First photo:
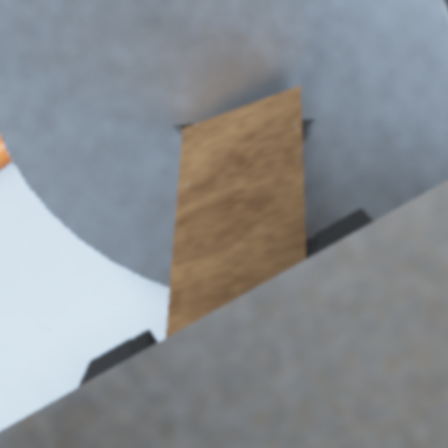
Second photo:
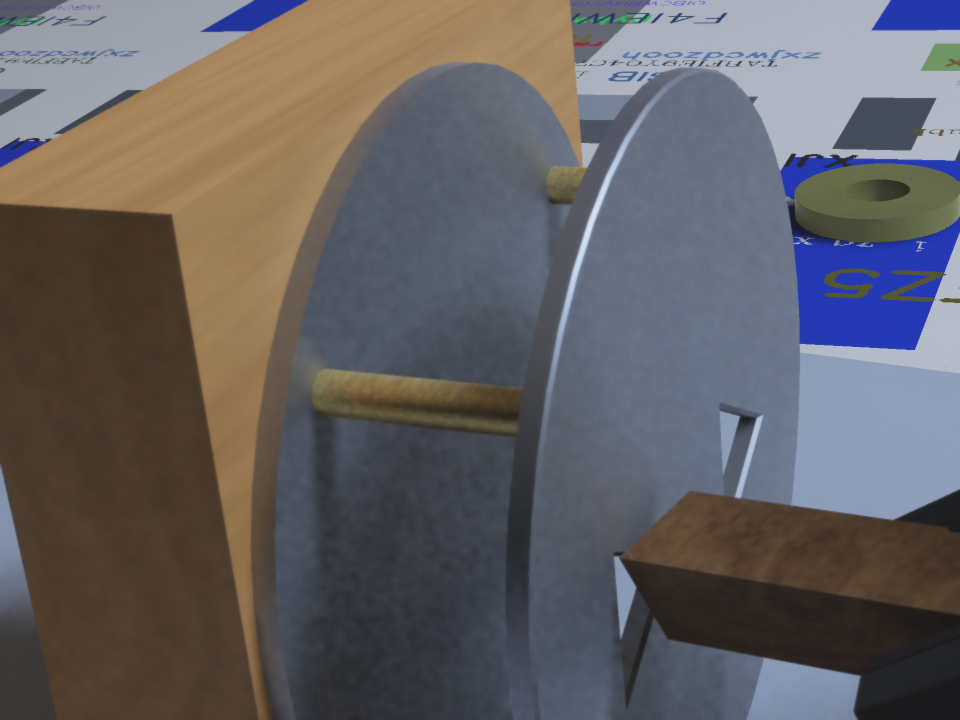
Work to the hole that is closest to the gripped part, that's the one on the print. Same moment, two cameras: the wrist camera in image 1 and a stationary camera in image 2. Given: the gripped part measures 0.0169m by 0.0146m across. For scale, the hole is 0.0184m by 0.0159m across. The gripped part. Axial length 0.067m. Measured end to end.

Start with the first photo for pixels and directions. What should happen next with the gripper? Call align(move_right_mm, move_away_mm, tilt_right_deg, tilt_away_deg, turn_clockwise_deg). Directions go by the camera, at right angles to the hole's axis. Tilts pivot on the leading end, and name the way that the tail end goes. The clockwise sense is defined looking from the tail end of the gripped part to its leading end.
align(-2.0, 4.6, 9, 1, 28)
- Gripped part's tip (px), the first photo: [256, 134]
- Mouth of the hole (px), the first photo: [245, 155]
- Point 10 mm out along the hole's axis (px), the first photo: [256, 205]
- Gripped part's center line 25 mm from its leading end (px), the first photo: [254, 273]
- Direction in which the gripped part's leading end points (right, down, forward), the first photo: [0.03, -0.77, 0.64]
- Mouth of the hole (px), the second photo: [638, 605]
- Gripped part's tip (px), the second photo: [659, 562]
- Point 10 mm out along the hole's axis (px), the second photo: [725, 618]
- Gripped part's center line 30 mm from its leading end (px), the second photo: [919, 606]
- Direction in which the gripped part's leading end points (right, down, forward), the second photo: [-0.84, -0.09, 0.54]
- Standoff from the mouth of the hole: 1.6 mm
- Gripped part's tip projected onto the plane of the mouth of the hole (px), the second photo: [645, 560]
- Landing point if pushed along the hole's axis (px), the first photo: [254, 126]
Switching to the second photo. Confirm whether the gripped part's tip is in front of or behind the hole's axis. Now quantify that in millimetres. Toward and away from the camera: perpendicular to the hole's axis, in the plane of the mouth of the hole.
Behind, 0.6 mm
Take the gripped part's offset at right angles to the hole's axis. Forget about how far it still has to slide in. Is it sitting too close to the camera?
No
